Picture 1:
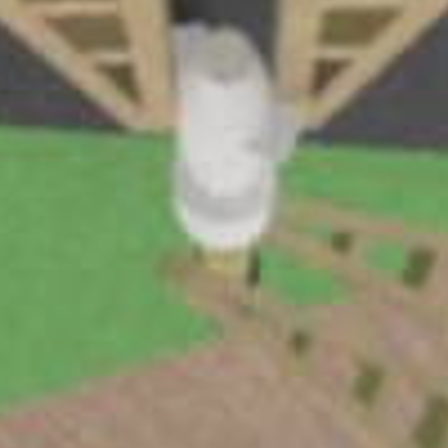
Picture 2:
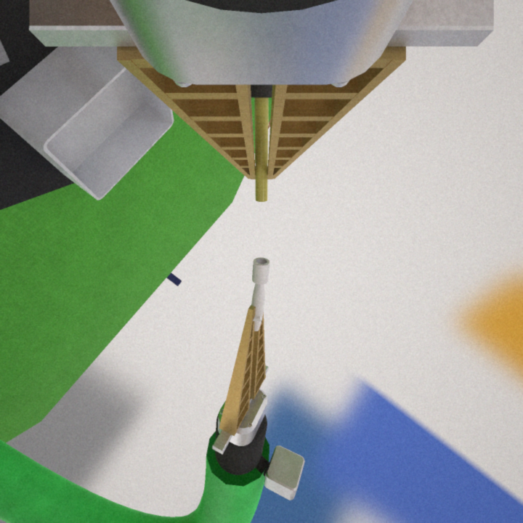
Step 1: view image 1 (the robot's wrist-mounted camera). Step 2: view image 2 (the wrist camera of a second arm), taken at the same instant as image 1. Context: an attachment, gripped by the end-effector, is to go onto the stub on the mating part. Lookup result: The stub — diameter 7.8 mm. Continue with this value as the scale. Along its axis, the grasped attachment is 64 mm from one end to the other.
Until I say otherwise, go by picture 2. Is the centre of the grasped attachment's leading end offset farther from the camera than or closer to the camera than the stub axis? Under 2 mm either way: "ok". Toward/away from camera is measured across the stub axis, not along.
ok
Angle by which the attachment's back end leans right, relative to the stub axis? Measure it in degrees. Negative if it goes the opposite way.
-4
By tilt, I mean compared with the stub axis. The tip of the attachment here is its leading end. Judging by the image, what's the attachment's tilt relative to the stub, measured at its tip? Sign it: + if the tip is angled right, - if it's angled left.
4°
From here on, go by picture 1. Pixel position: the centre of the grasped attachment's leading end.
(224, 201)
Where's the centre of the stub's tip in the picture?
(225, 237)
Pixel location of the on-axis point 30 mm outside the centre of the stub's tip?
(224, 213)
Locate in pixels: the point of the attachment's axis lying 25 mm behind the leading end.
(224, 156)
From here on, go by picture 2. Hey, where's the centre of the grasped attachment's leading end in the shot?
(261, 261)
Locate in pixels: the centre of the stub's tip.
(261, 200)
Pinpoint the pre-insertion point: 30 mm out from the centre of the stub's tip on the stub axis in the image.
(261, 242)
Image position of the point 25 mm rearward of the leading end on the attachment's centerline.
(259, 289)
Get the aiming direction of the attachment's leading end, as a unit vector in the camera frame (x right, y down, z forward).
[0.08, -0.87, -0.49]
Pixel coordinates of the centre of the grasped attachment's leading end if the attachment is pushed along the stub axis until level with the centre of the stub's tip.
(261, 200)
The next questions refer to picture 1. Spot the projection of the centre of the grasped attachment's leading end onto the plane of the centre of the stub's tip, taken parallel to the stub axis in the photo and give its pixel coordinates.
(225, 238)
